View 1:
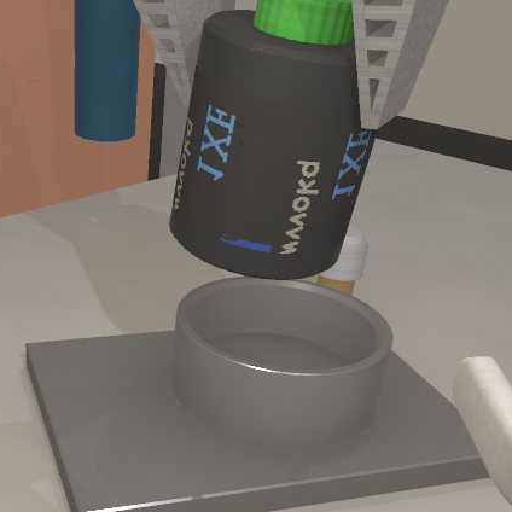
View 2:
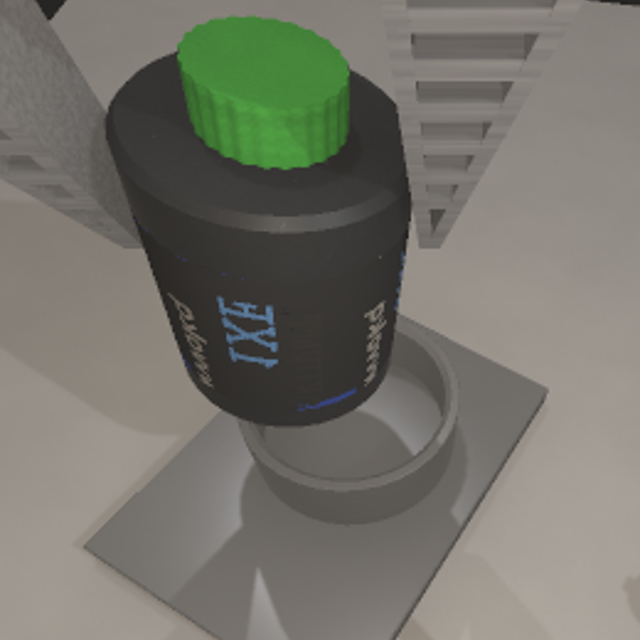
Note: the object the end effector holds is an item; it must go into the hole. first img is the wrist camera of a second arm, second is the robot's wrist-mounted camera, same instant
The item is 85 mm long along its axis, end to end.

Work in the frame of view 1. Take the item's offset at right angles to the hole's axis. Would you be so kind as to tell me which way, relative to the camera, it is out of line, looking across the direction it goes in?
Away from the camera
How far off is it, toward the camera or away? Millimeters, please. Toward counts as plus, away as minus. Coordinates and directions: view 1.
-5.6 mm
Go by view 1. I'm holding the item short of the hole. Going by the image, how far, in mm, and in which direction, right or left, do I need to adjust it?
15.0 mm, right
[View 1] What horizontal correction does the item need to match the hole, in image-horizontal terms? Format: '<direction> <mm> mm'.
right 15.0 mm
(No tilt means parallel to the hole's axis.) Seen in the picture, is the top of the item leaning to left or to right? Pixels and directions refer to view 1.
right
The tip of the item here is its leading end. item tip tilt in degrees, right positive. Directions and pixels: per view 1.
-6
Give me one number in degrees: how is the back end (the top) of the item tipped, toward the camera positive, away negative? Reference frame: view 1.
+4°
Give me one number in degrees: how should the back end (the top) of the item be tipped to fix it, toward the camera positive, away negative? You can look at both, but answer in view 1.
-4°
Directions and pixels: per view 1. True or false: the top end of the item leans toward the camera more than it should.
True
